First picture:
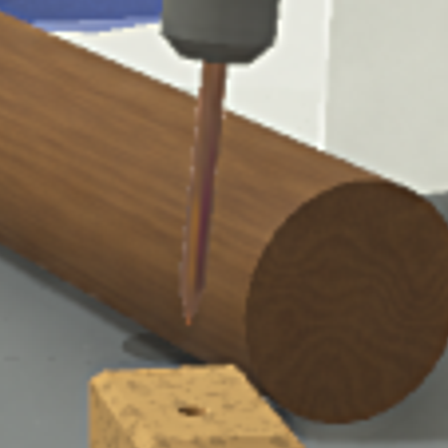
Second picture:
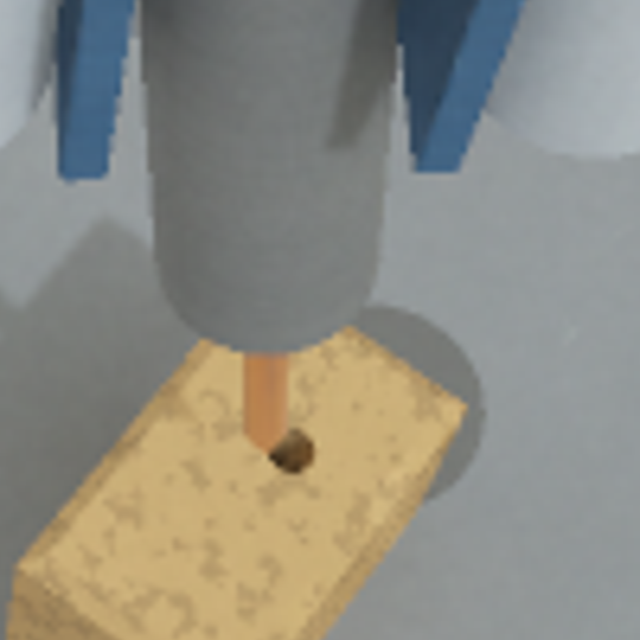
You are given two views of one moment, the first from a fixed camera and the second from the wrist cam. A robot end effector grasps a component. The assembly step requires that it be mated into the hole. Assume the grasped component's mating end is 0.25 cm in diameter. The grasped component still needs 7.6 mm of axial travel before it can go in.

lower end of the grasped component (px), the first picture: [188, 324]
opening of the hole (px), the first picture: [192, 411]
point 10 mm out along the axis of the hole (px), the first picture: [196, 310]
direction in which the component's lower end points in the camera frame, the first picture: [-0.09, 0.94, 0.33]
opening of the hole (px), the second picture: [291, 450]
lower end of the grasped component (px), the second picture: [265, 451]
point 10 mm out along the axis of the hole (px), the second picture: [313, 387]
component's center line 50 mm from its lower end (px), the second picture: [269, 26]
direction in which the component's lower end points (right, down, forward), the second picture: [0.04, 0.55, 0.83]
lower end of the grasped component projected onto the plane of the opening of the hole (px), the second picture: [249, 496]
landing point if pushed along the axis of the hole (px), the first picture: [186, 399]
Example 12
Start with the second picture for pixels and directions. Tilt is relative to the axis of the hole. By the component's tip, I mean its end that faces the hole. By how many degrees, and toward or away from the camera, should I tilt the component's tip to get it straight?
2.5 degrees, toward the camera.
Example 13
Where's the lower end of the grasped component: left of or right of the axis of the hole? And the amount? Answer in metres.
left, 0.0015 m
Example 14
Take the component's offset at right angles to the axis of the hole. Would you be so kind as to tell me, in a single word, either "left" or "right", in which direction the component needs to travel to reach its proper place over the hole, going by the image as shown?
right
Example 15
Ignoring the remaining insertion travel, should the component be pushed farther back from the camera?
Yes.
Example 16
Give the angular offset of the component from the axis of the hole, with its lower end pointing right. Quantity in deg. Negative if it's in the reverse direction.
+6.2
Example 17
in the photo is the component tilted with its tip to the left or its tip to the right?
right
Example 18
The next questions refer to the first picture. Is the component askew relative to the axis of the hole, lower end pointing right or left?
left
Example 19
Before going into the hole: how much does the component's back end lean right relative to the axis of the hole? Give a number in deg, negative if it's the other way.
+4.0
